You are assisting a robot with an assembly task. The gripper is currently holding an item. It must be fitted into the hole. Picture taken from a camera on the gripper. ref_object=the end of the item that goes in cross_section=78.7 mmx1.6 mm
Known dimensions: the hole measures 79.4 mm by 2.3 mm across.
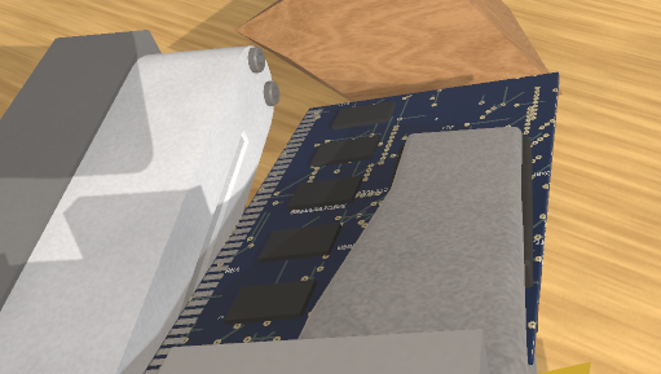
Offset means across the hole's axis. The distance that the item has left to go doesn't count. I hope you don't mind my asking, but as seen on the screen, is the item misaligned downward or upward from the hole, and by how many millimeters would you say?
Upward, 14.3 mm

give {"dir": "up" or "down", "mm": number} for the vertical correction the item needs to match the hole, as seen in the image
{"dir": "down", "mm": 14.3}

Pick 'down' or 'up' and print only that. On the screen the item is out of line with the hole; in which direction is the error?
up

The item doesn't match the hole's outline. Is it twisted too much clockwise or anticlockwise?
clockwise

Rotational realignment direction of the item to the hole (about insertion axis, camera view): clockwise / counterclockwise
counterclockwise

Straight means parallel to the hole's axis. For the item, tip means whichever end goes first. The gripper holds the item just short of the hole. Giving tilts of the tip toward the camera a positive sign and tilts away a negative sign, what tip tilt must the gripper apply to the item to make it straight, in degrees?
+8°

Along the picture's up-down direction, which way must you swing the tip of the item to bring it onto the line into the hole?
Upward

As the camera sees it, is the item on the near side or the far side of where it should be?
the far side
